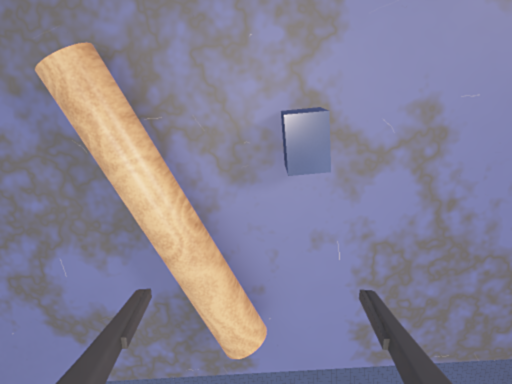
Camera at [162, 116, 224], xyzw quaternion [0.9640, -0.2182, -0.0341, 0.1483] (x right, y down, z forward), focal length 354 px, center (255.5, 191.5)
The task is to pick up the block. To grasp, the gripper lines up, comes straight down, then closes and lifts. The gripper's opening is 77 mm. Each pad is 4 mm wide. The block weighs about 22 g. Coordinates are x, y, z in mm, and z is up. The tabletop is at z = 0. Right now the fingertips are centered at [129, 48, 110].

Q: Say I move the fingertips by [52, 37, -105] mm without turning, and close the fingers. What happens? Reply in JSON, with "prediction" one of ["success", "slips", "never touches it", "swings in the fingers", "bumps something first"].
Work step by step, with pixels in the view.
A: Open fingertips: [242, 114] and [369, 114]
Their height above the table: 6 mm
Way in: clear.
The fingers overlap it by 23 mm from their tips.
Width at the pads: 24 mm
Once gripped, the pads press on it head-on.
Weight: about 22 g
Center of mass: [304, 140], 15 mm horizontally from the middle of where it's gripped
The pads can hold that.
Answer: {"prediction": "success"}

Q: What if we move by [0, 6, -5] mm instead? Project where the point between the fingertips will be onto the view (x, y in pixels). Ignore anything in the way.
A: [248, 272]

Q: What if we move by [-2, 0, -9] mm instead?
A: [251, 281]
